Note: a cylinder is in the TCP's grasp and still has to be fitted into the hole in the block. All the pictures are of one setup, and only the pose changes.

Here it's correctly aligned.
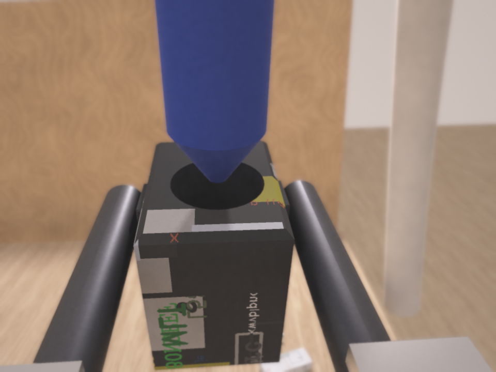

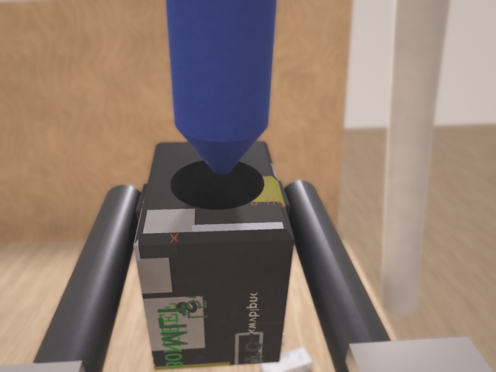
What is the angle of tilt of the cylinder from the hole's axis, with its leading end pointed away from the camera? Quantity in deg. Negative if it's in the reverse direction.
0

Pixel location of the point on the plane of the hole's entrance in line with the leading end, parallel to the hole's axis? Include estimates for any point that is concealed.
[221, 169]

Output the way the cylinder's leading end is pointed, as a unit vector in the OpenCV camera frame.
[-0.03, 0.84, 0.54]

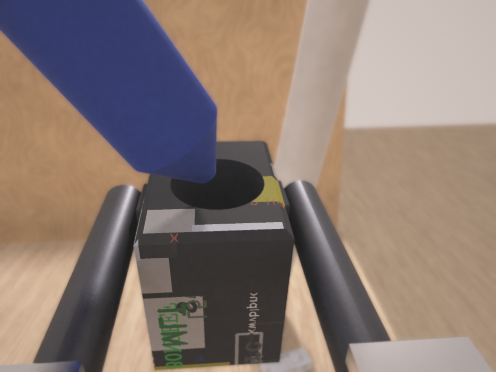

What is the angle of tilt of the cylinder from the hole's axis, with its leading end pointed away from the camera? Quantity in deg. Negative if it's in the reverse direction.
5

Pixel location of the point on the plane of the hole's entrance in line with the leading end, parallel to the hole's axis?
[207, 187]

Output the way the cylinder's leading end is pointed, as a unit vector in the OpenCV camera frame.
[0.49, 0.66, 0.57]

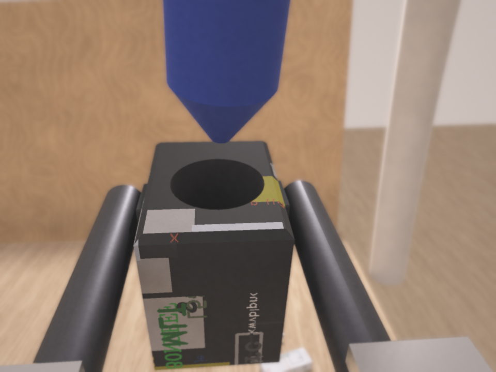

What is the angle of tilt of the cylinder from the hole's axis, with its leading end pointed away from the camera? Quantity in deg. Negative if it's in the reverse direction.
5

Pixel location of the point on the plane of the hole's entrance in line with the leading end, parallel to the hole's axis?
[220, 187]

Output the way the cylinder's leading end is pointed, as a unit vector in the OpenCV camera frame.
[-0.08, 0.78, 0.62]

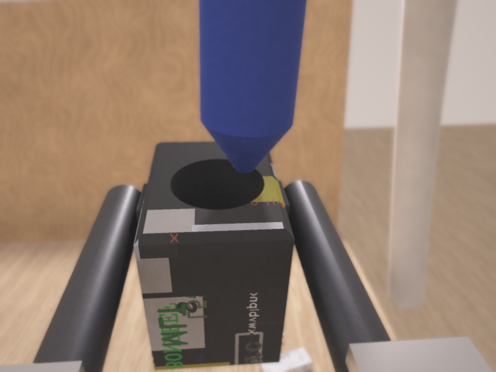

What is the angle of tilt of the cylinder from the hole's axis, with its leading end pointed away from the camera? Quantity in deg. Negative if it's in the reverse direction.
-4

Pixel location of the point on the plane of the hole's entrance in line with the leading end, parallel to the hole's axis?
[244, 169]

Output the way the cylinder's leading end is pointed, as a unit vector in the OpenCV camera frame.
[-0.05, 0.87, 0.49]

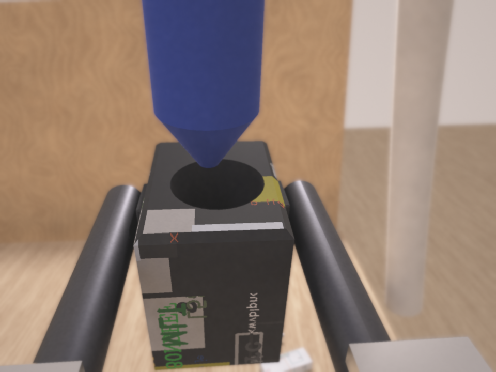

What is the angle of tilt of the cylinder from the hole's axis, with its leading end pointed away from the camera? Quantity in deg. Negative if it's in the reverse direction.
0

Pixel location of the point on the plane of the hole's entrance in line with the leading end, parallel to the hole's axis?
[209, 186]

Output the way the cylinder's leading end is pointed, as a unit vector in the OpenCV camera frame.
[-0.03, 0.84, 0.55]
